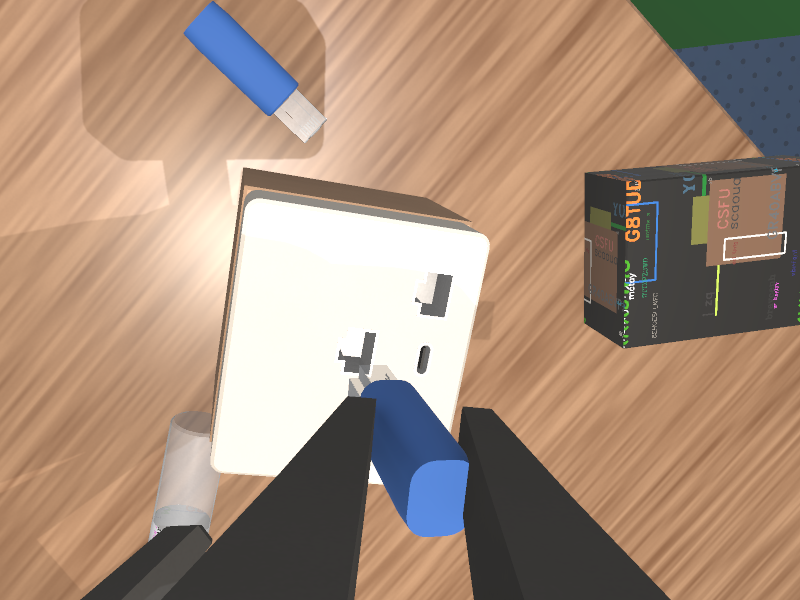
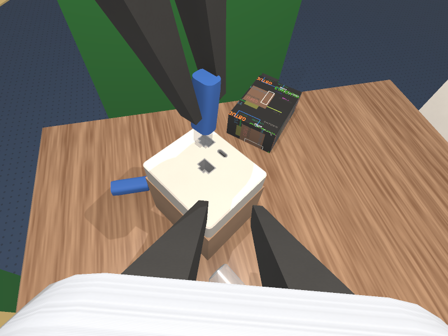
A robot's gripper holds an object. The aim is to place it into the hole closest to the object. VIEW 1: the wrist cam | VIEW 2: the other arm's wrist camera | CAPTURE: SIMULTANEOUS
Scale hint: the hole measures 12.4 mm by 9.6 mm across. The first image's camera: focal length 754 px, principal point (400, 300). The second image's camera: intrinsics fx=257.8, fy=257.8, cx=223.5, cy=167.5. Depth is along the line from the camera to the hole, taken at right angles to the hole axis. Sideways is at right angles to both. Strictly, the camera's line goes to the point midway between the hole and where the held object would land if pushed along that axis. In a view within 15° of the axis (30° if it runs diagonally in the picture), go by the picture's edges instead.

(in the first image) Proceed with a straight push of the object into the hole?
No. Swing the object's back end 3° left and 2° towards the camera, pivoting on its tip. Roll it 5° clockwise, as seen from its back end. Shift the object 1.3 mm right and 2.8 mm away from the camera. Then guide it straight in.
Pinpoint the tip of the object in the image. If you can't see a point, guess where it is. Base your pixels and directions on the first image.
(370, 387)
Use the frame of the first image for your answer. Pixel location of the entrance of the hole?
(359, 352)
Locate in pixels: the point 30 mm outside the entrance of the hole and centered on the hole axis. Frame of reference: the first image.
(378, 391)
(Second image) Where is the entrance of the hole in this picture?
(206, 166)
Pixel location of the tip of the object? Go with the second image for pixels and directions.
(202, 141)
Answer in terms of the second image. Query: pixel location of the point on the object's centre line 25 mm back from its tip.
(204, 115)
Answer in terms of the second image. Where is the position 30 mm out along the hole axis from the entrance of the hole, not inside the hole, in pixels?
(206, 143)
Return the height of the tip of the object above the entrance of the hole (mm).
32.1
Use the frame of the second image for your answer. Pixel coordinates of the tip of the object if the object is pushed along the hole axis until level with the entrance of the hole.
(202, 166)
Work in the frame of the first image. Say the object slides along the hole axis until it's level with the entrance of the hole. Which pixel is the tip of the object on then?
(351, 345)
